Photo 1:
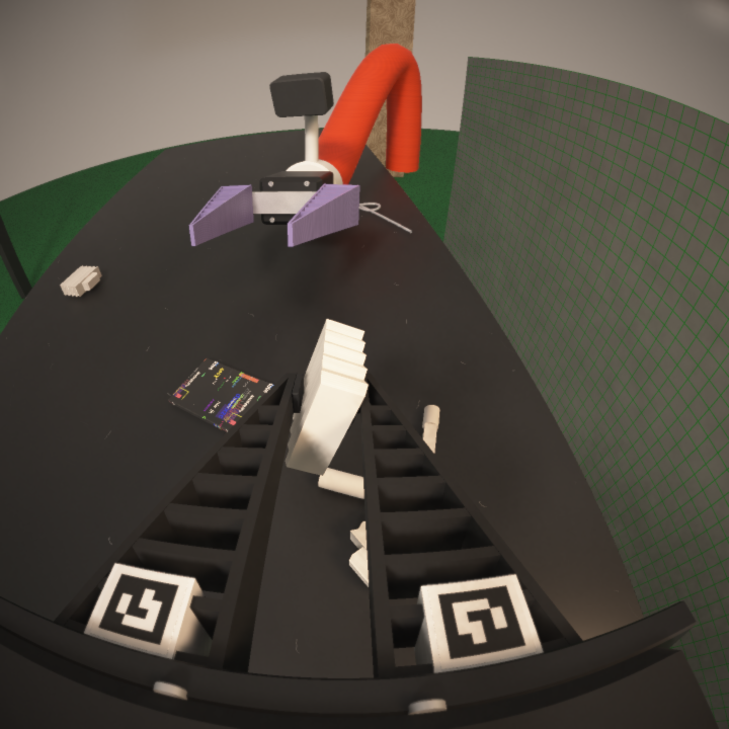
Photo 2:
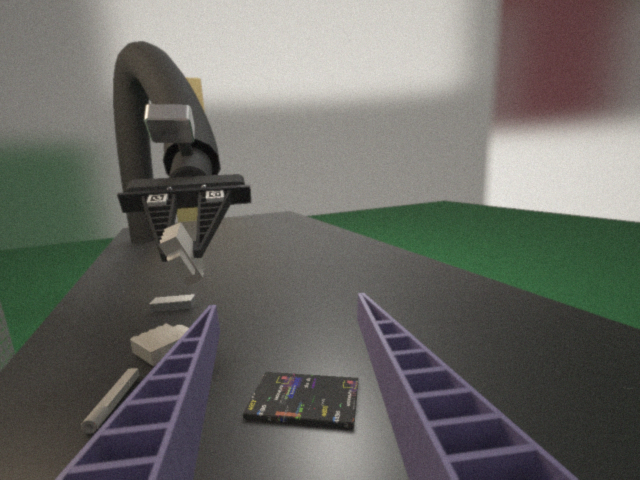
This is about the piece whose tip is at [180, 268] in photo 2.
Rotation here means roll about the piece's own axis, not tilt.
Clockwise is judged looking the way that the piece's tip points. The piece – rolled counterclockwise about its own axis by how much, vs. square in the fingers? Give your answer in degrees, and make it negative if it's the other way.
-21
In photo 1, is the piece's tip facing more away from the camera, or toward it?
Away
